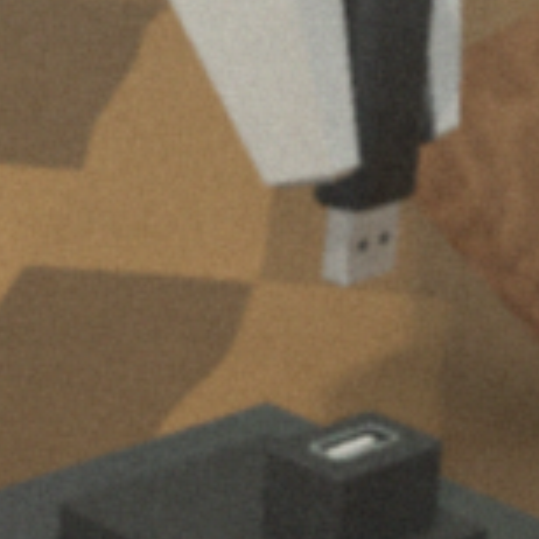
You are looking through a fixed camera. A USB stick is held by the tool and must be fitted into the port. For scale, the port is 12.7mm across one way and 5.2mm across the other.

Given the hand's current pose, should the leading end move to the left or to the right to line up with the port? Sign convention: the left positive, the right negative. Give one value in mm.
-1.4
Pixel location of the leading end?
[358, 274]
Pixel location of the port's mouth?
[355, 442]
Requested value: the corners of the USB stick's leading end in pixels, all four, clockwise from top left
[321, 278], [370, 261], [394, 269], [345, 286]
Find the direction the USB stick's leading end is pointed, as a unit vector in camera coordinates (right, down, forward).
[-0.10, 0.94, 0.33]
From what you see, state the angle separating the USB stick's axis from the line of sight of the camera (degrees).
71
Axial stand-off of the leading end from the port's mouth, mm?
27.3 mm
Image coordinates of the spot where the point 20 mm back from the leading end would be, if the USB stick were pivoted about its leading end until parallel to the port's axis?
[367, 145]
